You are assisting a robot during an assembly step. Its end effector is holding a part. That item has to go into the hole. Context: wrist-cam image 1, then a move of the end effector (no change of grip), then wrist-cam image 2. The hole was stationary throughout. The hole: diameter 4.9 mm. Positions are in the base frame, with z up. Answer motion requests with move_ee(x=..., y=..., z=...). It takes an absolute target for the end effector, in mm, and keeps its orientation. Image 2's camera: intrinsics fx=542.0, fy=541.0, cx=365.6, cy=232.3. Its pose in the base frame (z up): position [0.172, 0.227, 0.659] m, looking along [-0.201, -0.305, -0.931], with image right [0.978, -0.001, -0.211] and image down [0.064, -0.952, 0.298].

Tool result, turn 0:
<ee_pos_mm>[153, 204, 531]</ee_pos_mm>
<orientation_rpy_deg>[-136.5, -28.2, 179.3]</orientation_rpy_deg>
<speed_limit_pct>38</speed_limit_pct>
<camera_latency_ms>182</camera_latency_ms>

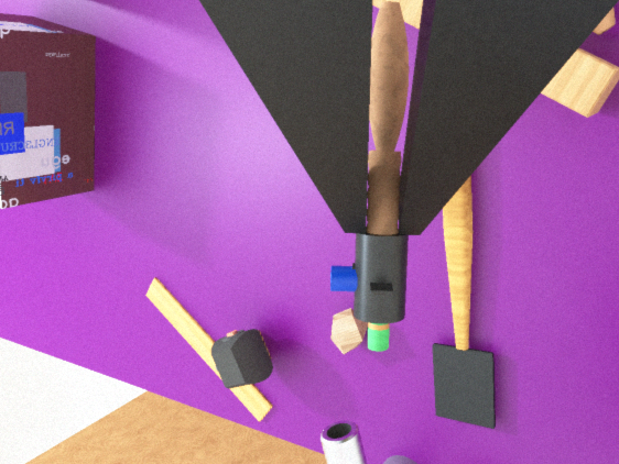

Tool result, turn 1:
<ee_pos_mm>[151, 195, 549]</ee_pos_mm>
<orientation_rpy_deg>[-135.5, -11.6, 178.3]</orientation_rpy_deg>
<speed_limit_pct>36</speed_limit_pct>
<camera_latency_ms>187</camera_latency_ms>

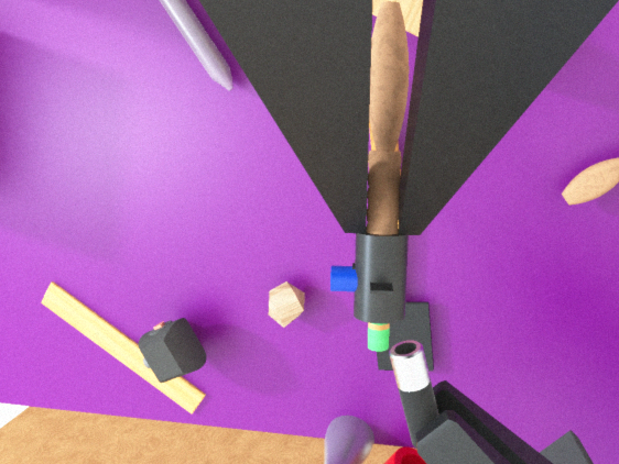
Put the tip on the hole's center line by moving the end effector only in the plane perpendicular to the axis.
move_ee(x=157, y=196, z=549)

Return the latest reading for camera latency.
187 ms

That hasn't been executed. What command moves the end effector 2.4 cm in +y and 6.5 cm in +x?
move_ee(x=216, y=219, z=549)
